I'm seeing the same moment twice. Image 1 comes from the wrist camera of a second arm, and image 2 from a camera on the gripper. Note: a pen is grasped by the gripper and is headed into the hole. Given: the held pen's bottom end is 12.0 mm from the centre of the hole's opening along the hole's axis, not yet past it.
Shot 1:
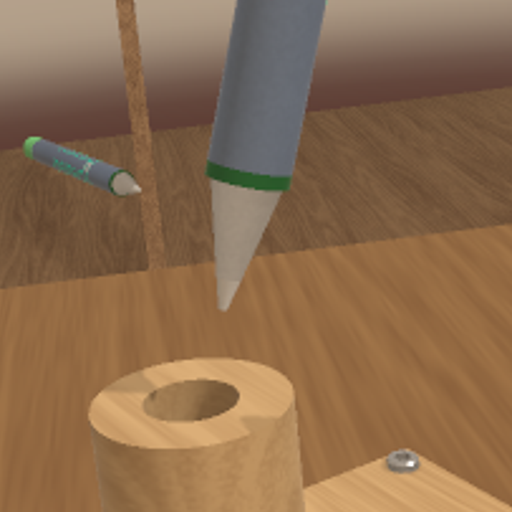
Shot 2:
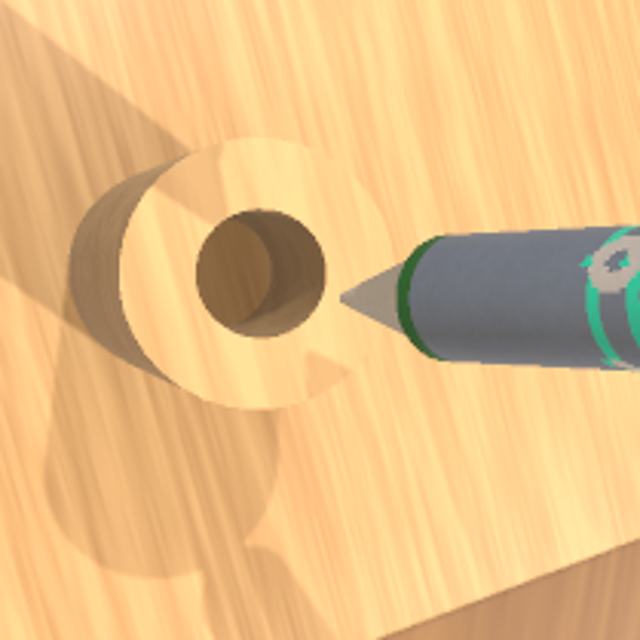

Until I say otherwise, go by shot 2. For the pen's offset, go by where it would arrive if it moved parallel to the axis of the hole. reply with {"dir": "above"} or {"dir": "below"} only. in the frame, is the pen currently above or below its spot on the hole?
{"dir": "below"}
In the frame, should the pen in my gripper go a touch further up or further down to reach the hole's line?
up
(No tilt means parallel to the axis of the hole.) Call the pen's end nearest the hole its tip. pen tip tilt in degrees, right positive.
-17
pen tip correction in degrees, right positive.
17
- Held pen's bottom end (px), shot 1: [222, 309]
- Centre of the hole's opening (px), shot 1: [190, 400]
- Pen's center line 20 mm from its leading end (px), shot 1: [252, 150]
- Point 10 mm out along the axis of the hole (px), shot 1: [182, 325]
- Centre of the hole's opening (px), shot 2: [262, 273]
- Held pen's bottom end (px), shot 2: [344, 298]
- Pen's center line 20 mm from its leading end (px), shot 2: [477, 298]
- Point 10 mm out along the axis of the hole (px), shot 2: [285, 274]
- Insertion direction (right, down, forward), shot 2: [-0.44, -0.01, 0.90]
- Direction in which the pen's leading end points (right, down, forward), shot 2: [-0.69, 0.01, 0.72]
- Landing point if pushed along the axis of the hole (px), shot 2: [313, 295]
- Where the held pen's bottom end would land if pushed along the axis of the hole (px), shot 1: [232, 399]
